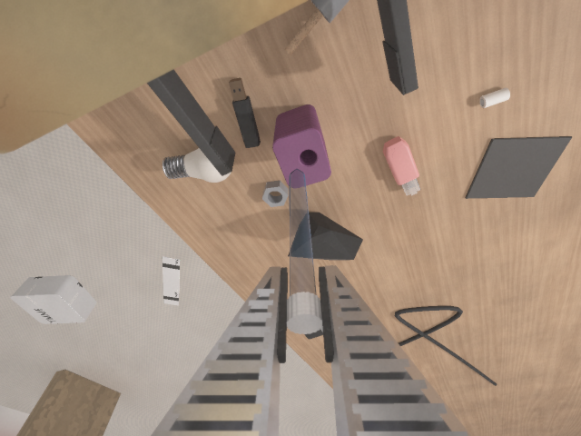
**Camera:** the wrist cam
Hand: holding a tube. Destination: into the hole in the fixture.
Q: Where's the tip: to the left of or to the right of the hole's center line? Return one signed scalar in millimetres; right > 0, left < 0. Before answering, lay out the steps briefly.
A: Tip at [296, 170], hole at [308, 158]
Gap along the axis ≈ 14.4 mm
Pushed straight in, it lands at [296, 158]
Its miss has a component of 11.7 px left
Scale that way ≈ 1.64 px/mm
Offset = 11.7 / 1.64 = 7.1 mm
So: -7.1

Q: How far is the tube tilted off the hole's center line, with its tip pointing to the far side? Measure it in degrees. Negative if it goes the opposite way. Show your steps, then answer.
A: Tip at [296, 170]
50 mm back along its center line: [299, 226]
If it were straight, that would be at [298, 228]
The difference has a component of 1.8 px to the near side
At about 1.76 px/mm, that's 1.8 / 1.76 = 1.0 mm
Its tail end leans asin(1.0 / 50) = 1° that way, so its tip points to the far side
So: 1

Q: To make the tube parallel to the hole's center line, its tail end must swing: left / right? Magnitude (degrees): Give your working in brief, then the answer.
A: Tip at [296, 170]
50 mm back along its center line: [299, 226]
If it were straight, that would be at [298, 228]
The difference has a component of 1.4 px right
At about 2.33 px/mm, that's 1.4 / 2.33 = 0.6 mm
Its tail end leans asin(0.6 / 50) = 1° that way, so its tip points left
So: Left, 1°

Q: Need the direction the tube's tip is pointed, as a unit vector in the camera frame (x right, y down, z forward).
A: [-0.01, -0.61, 0.79]
